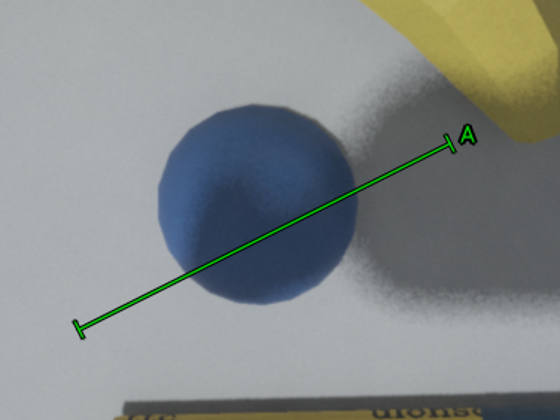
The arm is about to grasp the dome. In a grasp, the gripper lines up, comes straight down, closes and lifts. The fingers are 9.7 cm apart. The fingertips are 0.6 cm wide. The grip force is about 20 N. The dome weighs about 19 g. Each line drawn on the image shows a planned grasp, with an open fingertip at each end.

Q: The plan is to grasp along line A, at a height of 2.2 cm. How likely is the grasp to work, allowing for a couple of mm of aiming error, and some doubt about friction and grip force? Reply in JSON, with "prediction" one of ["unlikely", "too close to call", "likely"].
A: {"prediction": "unlikely"}
